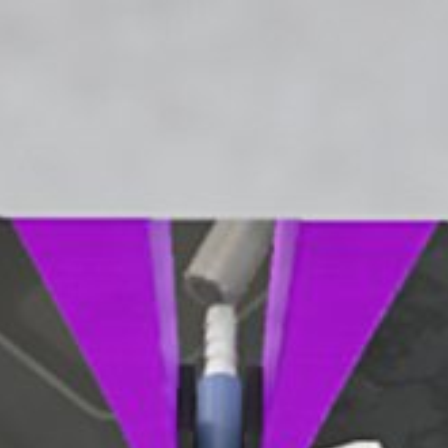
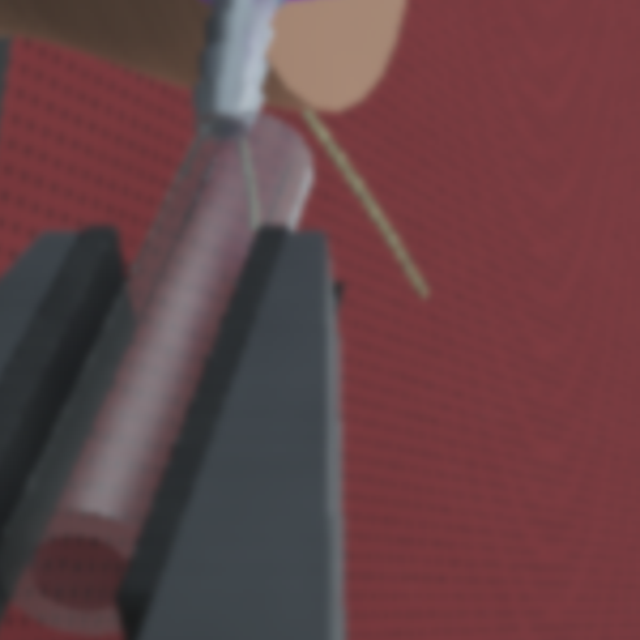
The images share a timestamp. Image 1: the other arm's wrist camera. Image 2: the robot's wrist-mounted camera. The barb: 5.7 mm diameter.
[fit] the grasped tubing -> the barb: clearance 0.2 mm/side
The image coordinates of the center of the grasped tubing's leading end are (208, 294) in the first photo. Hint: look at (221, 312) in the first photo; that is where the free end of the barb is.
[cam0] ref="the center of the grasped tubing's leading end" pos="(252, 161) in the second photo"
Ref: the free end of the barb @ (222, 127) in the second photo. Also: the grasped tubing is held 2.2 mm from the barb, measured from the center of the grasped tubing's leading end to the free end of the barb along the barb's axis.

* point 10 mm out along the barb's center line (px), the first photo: (222, 263)
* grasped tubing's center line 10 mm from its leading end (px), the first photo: (235, 247)
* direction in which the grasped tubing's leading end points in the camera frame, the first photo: [-0.46, 0.84, -0.28]
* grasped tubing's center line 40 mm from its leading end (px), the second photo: (104, 517)
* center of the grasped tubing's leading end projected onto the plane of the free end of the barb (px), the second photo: (255, 138)
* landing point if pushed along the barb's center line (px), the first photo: (208, 305)
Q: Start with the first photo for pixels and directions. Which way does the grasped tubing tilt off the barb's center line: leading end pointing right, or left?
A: left
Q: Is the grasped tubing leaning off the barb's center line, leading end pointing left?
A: yes
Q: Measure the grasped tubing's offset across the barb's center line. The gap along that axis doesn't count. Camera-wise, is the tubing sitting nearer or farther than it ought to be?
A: nearer
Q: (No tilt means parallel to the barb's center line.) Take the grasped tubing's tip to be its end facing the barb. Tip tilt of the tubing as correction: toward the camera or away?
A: As correction, the tip should be tilted 5° toward the camera.
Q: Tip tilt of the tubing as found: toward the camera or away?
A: As found, the tip is tilted 5° away from the camera.
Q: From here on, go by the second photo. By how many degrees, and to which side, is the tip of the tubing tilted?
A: 8° to the right
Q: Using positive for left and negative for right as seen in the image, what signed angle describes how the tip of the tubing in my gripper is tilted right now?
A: -8°
